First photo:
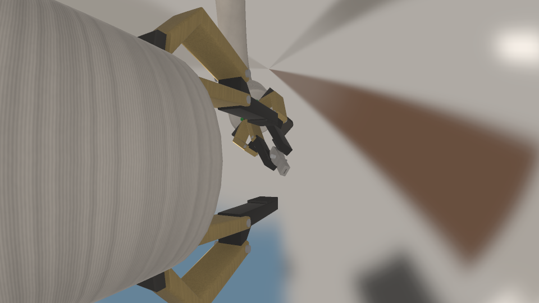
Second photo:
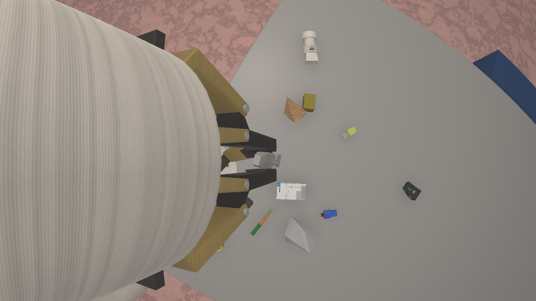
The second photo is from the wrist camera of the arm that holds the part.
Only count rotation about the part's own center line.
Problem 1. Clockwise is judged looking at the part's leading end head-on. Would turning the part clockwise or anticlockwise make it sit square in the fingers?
clockwise
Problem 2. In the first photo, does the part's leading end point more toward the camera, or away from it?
toward
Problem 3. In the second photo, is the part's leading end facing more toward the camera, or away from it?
away
